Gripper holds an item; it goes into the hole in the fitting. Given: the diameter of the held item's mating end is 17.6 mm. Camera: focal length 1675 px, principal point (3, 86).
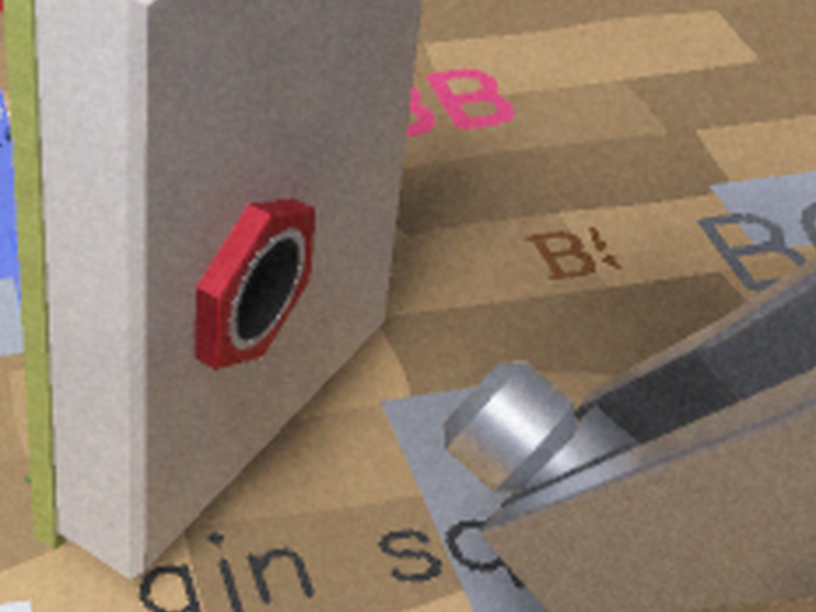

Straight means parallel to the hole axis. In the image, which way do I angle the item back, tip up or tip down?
Tip down
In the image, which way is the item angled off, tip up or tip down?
Tip up
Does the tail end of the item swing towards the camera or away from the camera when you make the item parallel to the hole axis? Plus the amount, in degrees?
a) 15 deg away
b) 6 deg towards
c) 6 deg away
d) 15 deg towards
d
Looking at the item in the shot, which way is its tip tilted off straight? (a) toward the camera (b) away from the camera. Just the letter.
a
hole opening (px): (267, 289)
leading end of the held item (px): (471, 392)
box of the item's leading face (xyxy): [443, 361, 499, 423]
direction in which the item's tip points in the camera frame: [-0.70, -0.64, 0.31]
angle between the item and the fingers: 78 deg
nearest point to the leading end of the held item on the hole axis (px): (470, 393)
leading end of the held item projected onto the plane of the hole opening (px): (268, 288)
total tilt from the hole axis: 21 deg
